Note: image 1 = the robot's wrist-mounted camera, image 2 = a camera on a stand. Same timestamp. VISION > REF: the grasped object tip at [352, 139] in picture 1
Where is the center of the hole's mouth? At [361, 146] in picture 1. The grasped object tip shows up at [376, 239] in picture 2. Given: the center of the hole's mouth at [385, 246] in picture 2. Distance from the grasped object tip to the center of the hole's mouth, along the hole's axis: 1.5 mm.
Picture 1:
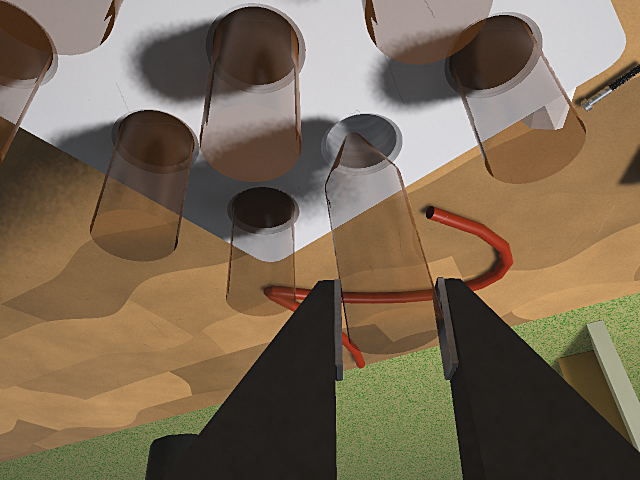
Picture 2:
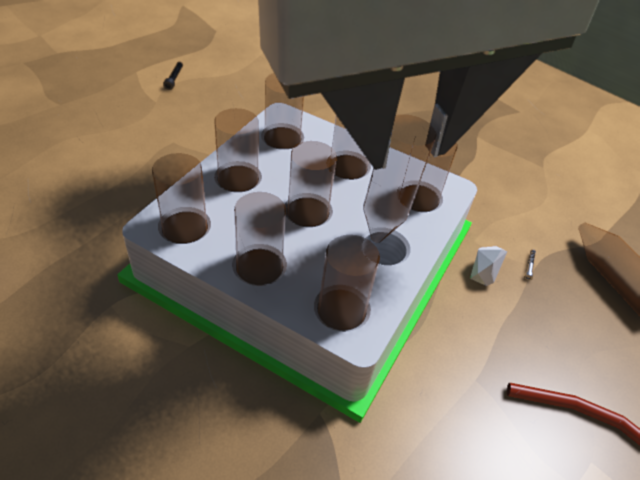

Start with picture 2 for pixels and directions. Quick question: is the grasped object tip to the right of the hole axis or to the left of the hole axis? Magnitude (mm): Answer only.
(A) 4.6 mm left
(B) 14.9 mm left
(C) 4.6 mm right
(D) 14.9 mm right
A
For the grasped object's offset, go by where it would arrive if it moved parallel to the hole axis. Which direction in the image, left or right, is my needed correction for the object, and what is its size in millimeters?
Right, 4.6 mm
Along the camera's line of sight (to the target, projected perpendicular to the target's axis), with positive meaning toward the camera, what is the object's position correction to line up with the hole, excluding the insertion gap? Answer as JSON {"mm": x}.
{"mm": 1.7}
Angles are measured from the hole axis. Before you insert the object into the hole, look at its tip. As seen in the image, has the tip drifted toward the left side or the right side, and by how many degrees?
The left side, 2.7 degrees
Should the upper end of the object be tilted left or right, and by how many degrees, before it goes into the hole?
Left, 2.7 degrees
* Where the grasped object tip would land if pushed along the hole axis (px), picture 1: [352, 136]
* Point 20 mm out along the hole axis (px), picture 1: [369, 196]
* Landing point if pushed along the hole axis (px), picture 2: [376, 241]
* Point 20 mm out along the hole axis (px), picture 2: [392, 215]
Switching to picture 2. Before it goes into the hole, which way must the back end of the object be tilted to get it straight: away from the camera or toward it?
The back end must be tilted 2.3° toward the camera.
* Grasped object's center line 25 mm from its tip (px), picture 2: [388, 199]
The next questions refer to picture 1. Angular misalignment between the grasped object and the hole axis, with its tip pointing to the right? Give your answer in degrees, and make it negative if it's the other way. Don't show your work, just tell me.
-3.5
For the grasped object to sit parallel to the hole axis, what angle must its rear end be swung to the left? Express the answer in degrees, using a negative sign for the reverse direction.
3.5
